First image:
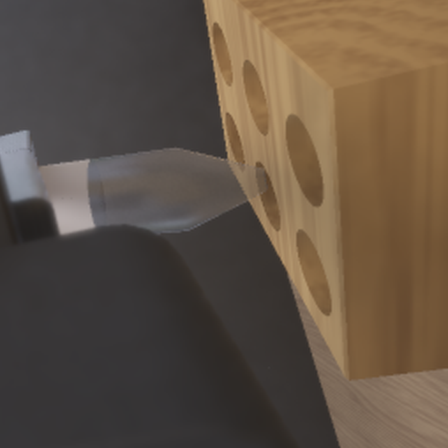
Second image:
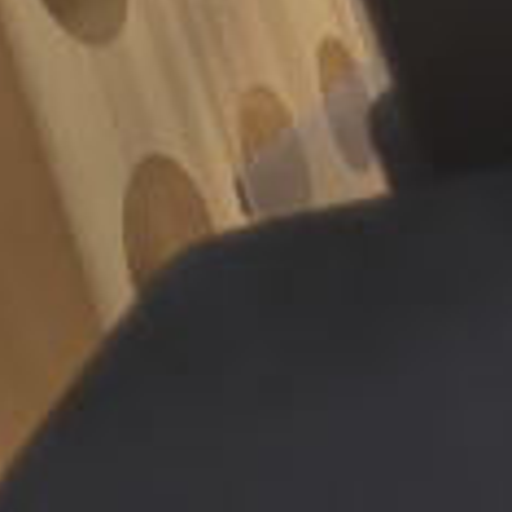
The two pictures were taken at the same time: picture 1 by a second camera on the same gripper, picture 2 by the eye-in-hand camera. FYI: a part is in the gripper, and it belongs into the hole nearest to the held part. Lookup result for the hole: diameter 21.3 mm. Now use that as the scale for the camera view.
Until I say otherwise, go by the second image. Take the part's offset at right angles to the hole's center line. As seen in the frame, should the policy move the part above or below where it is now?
Below

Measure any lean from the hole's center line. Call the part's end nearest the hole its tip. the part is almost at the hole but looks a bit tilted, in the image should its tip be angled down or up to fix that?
its tip should be angled up.

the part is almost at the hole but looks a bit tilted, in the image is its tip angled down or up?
its tip is angled down.

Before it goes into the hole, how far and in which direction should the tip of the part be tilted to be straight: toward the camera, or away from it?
10° away from the camera

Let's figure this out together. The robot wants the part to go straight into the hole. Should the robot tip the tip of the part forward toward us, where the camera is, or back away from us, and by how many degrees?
Back away from us, 10 degrees.

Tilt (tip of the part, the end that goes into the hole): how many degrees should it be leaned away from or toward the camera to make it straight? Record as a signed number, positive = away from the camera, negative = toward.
10°
